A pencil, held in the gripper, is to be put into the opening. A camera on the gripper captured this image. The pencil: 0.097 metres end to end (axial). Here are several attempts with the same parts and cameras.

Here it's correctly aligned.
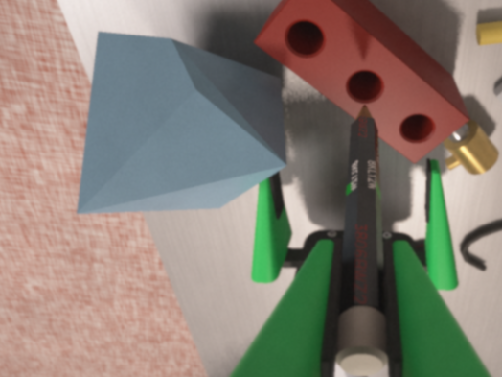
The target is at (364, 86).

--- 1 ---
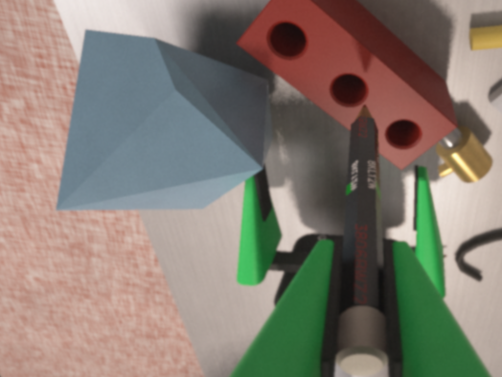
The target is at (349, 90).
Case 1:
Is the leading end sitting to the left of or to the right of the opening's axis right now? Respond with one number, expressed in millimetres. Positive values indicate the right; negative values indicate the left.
7.2
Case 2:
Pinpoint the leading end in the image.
(364, 105)

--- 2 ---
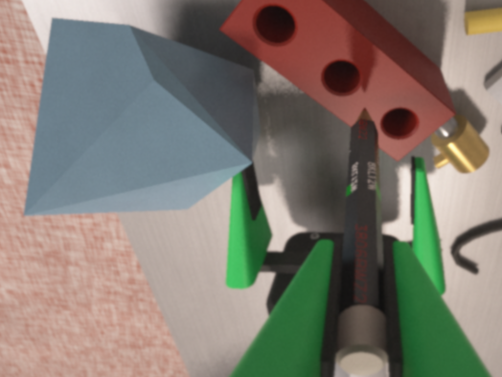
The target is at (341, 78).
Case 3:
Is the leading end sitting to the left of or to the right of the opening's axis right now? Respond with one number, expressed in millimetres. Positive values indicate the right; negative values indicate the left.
9.8
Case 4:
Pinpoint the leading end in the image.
(364, 108)

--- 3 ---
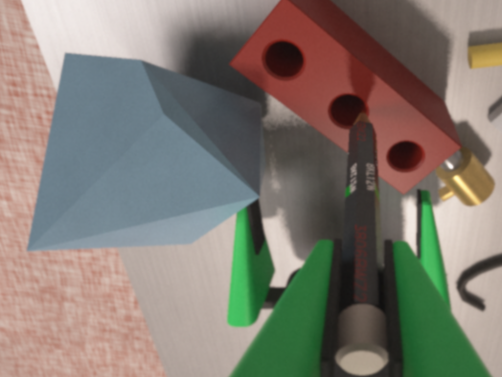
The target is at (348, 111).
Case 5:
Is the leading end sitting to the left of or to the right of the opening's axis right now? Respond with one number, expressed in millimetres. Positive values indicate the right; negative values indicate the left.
5.7
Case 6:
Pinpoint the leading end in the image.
(362, 111)
